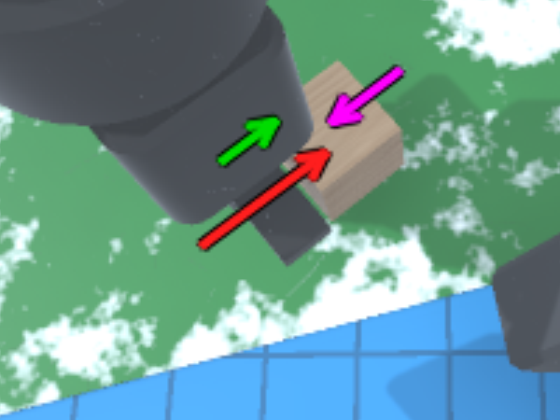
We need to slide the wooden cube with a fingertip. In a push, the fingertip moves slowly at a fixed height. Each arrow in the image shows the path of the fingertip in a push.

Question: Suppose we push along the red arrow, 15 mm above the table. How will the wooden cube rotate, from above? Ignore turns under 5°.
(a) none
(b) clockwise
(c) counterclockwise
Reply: a

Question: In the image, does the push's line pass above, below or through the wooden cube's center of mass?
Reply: Through it

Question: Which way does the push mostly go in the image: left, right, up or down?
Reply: right
